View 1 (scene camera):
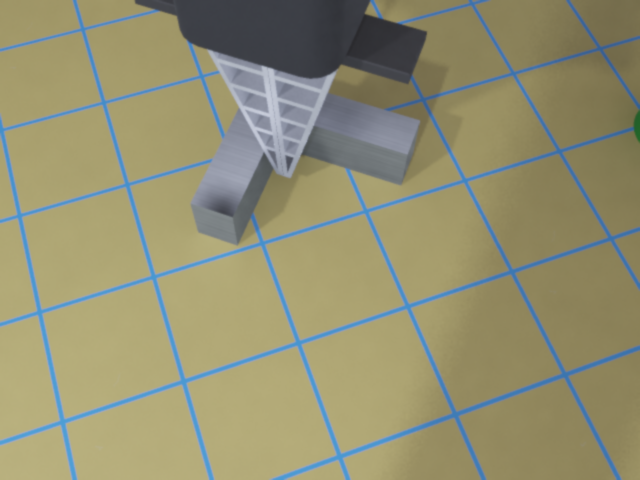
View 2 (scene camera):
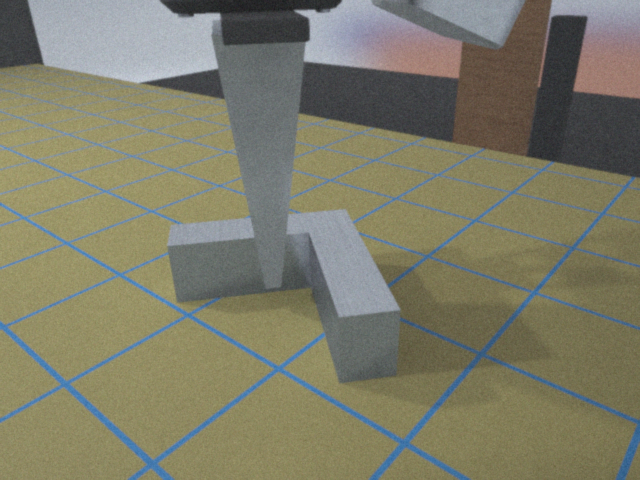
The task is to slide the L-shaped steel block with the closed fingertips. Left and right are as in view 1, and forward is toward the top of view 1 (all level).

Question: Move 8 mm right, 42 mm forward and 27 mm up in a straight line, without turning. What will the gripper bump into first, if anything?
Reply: The L-shaped steel block
